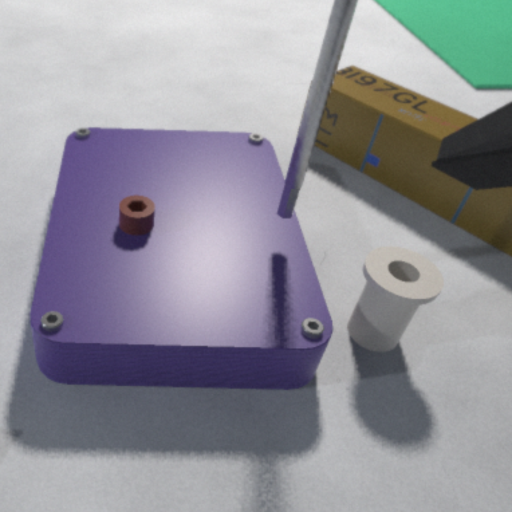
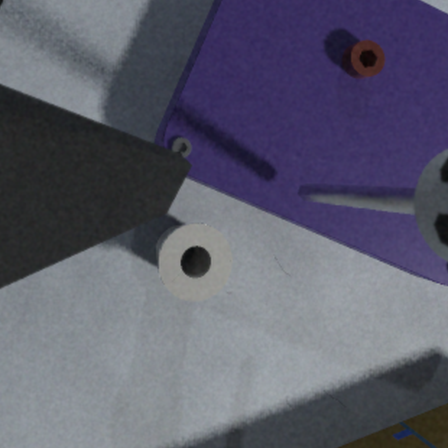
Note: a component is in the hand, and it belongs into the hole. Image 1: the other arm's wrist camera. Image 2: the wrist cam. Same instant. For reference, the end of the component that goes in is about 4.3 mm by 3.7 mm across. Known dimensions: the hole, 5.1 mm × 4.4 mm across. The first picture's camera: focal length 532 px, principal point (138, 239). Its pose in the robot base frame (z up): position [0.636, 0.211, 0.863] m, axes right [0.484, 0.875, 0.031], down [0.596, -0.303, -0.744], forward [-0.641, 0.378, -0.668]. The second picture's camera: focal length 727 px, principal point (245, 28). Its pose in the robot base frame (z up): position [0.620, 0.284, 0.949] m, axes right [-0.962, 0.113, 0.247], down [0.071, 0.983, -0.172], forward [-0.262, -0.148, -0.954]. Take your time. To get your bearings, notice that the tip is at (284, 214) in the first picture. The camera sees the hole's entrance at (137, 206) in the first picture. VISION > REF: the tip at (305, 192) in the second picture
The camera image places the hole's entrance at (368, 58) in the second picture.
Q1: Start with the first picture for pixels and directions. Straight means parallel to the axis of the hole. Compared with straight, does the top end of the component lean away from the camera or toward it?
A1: toward
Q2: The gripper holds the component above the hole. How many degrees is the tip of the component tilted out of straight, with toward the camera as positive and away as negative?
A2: -2°
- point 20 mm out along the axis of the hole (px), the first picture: (139, 140)
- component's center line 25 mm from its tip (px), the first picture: (308, 130)
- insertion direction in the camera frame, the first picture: [-0.03, 0.74, 0.67]
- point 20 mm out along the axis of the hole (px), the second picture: (402, 46)
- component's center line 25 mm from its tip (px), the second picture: (340, 194)
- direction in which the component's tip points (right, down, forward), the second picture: [-0.22, 0.19, 0.96]
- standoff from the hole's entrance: 1.7 mm
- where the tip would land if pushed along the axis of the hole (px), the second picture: (303, 191)
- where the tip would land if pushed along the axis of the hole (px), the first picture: (283, 219)
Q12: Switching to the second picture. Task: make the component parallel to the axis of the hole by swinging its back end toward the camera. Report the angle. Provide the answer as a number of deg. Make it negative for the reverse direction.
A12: -1
